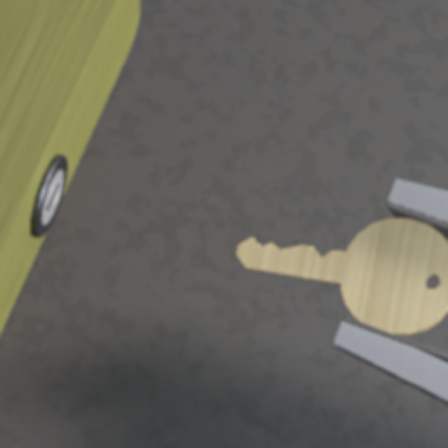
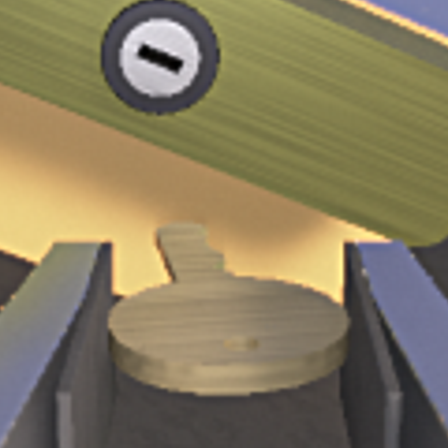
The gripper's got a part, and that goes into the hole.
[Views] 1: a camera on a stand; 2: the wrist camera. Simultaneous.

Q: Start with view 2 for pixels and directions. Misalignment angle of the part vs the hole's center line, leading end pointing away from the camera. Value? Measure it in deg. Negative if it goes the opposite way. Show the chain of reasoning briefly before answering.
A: Leading end at (179, 229)
50 mm back along its center line: (244, 362)
If it were straight, that would be at (179, 398)
The difference has a component of 33.3 px closer to the camera
At about 8.11 px/mm, that's 33.3 / 8.11 = 4.1 mm
Its back end leans asin(4.1 / 50) = 5° that way, so its leading end points farther from the camera
Answer: 5
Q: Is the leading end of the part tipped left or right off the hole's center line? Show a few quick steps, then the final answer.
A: Leading end at (179, 229)
50 mm back along its center line: (244, 362)
If it were straight, that would be at (179, 398)
The difference has a component of 63.8 px right
At about 9.11 px/mm, that's 63.8 / 9.11 = 7.0 mm
Its back end leans asin(7.0 / 50) = 8° that way, so its leading end points left
Answer: Left
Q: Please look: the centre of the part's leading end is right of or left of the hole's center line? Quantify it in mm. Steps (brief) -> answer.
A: Leading end at (179, 229), hole at (160, 58)
Gap along the axis ≈ 45.0 mm
Pushed straight in, it lands at (178, 136)
Its miss has a component of 19.9 px right
Scale that way ≈ 5.61 px/mm
Offset = 19.9 / 5.61 = 3.5 mm
Answer: 3.5 mm right
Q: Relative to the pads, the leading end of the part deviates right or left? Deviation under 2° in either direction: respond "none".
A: Left
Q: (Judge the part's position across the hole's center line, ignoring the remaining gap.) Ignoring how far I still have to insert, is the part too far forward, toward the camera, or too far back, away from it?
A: It's too far back.
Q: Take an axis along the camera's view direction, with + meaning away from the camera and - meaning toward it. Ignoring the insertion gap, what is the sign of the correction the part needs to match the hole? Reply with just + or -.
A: -
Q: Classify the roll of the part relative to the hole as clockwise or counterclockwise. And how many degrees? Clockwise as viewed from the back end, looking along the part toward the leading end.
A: 24° counterclockwise
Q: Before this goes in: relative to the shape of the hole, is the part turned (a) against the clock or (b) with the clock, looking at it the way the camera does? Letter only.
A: a
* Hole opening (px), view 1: (52, 197)
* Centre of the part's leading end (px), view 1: (238, 250)
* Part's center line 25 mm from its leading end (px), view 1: (337, 266)
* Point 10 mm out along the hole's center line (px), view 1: (91, 210)
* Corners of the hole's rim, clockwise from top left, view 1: (58, 180), (59, 186), (46, 214), (46, 208)
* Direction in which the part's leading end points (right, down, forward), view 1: [-0.96, -0.17, 0.22]
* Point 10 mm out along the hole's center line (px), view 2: (159, 72)
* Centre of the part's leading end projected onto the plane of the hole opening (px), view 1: (67, 194)
